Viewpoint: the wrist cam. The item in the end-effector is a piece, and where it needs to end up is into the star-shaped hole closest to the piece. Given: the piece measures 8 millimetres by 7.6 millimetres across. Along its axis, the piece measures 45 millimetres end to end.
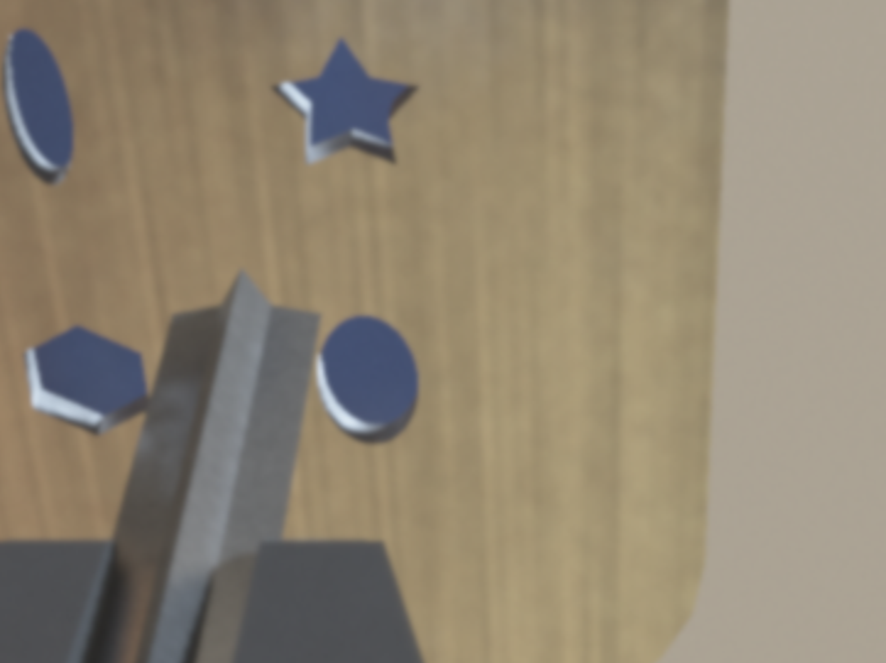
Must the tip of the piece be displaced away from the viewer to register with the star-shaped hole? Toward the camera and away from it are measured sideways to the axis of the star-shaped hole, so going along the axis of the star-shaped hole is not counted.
No
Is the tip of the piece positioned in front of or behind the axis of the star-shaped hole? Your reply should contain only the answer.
Behind
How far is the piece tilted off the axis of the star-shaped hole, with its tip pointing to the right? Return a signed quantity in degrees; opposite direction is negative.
0
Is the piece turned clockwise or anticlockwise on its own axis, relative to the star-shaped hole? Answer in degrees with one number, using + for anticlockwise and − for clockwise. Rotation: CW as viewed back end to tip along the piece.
0
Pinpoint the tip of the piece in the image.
(249, 333)
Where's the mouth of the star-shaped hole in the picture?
(346, 108)
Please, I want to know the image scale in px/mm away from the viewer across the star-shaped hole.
14.4
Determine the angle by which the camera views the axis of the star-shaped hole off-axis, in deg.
29
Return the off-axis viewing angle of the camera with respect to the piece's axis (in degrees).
35
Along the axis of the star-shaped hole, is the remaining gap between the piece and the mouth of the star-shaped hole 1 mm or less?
No
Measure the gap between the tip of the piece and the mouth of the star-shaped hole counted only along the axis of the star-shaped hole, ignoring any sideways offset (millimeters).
22.7
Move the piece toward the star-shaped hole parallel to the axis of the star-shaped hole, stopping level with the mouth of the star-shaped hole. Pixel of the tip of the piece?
(294, 129)
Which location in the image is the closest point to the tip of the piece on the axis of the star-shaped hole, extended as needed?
(309, 311)
